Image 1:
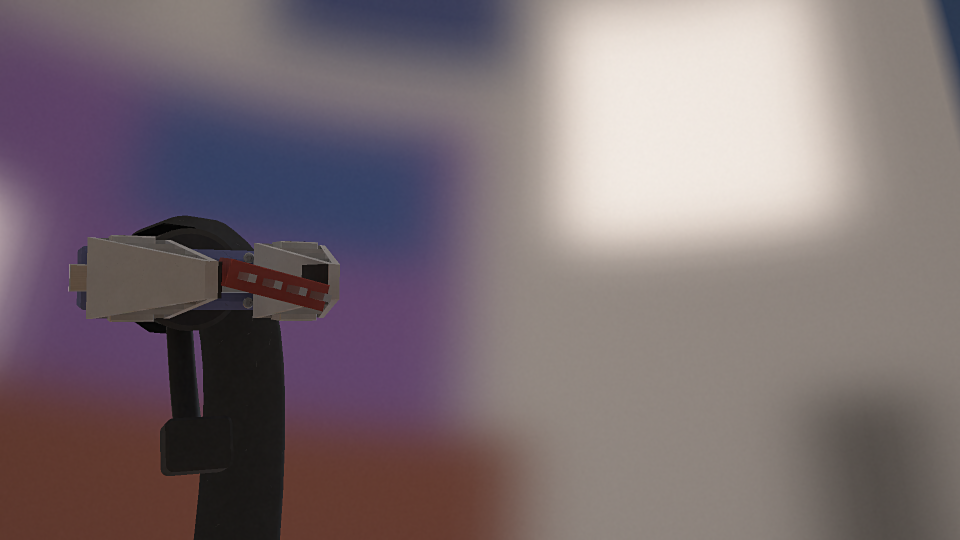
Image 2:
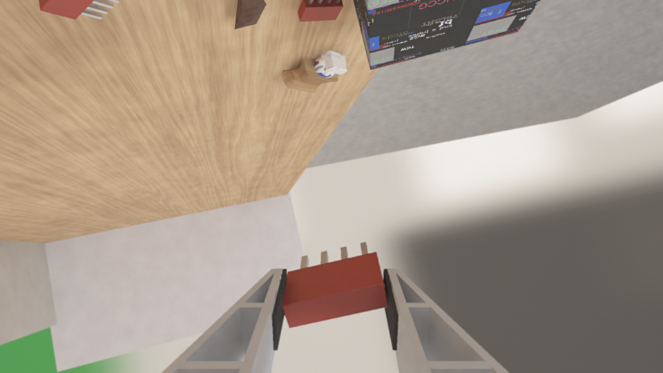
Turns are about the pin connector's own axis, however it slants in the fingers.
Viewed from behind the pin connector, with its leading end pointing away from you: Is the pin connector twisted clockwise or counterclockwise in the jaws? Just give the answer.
Counterclockwise
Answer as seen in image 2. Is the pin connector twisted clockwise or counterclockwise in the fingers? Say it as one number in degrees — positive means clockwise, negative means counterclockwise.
-14
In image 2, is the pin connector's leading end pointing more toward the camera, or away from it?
Away
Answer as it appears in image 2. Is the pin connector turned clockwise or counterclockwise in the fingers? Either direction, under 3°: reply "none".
Counterclockwise
